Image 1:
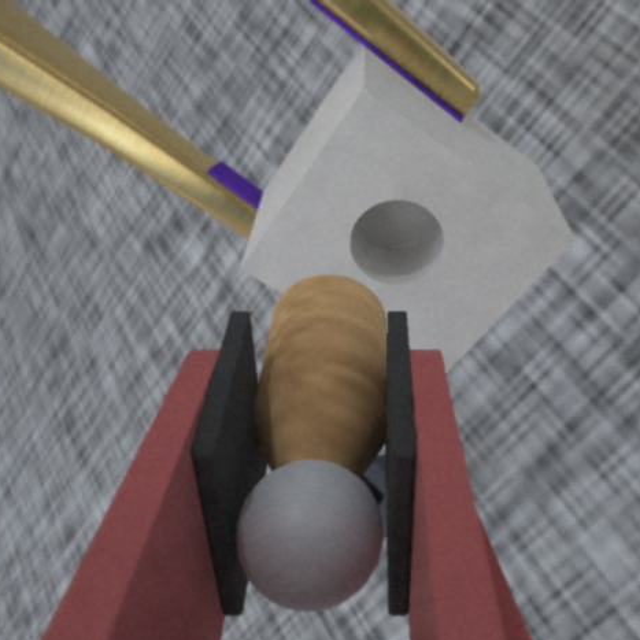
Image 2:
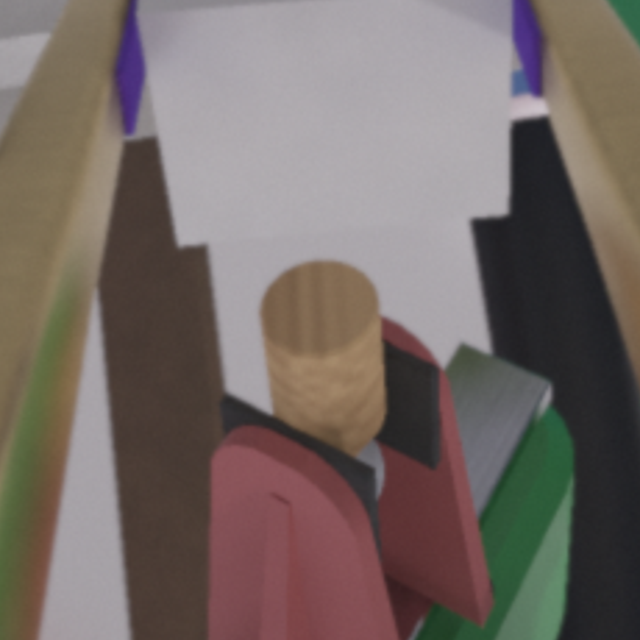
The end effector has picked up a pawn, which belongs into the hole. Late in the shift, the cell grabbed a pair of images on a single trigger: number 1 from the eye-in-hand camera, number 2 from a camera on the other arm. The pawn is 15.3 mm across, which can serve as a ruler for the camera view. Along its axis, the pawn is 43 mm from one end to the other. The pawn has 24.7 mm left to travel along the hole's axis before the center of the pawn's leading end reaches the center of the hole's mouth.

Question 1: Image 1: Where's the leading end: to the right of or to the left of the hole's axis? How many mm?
Left, 9.8 mm

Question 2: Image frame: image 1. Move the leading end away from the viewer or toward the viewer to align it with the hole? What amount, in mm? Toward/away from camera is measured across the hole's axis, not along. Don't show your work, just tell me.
Away, 0.9 mm
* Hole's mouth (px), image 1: [396, 243]
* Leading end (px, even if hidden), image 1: [330, 321]
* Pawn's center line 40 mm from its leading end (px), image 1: [307, 568]
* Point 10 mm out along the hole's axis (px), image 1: [398, 274]
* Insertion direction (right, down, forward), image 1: [0.00, -0.57, 0.82]
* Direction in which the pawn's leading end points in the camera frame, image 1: [0.00, -0.57, 0.82]
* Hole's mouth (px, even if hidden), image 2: [342, 111]
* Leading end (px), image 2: [319, 304]
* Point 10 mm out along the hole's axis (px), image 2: [346, 169]
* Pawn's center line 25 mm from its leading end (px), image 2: [331, 424]
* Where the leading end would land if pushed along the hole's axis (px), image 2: [305, 165]
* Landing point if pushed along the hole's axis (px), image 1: [337, 238]

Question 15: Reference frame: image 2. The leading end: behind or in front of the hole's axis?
In front

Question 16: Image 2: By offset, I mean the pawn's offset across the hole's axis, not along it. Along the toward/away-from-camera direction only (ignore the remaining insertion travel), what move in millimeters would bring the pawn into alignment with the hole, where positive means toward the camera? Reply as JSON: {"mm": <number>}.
{"mm": -8.5}
